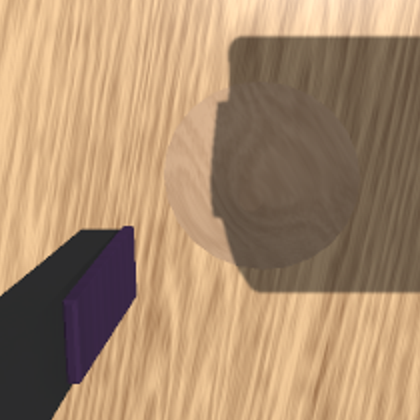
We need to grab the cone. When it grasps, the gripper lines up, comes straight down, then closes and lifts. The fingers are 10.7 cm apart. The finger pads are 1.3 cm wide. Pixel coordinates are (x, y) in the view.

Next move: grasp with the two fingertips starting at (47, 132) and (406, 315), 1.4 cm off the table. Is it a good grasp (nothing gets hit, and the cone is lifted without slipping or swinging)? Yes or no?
No
